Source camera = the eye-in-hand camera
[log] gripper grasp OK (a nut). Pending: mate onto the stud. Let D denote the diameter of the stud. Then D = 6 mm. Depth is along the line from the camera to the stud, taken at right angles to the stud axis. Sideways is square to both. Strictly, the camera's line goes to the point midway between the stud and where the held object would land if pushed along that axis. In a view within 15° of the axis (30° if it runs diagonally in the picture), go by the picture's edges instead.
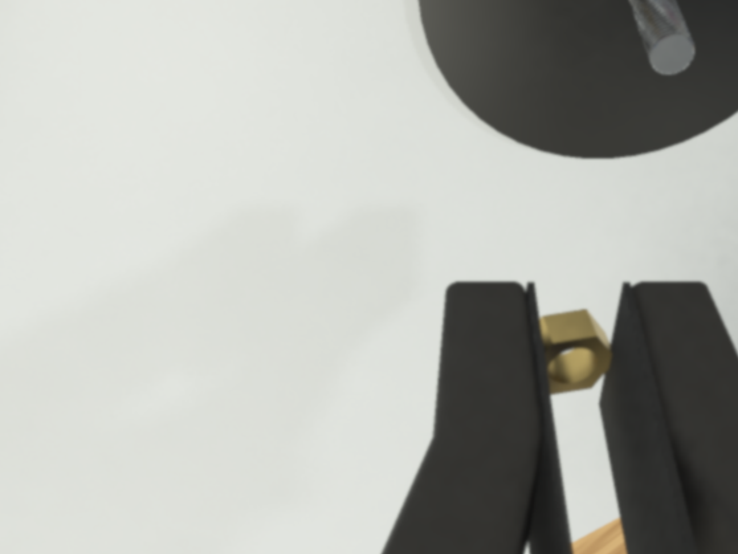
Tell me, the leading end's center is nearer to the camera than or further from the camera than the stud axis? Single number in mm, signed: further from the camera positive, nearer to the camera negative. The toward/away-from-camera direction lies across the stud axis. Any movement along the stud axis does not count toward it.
15.2

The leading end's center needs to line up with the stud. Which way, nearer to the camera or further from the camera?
nearer

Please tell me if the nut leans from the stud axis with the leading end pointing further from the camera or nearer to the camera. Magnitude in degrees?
5 deg nearer

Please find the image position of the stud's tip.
[672, 54]

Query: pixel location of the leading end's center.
[561, 337]

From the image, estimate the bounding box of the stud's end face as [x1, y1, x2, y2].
[650, 34, 694, 74]

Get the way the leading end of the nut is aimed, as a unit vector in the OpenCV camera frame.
[-0.16, -0.73, 0.67]

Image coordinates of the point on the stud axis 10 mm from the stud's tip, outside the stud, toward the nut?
[687, 93]

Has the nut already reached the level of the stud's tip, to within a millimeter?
no

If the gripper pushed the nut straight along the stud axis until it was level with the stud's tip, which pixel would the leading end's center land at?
[538, 192]
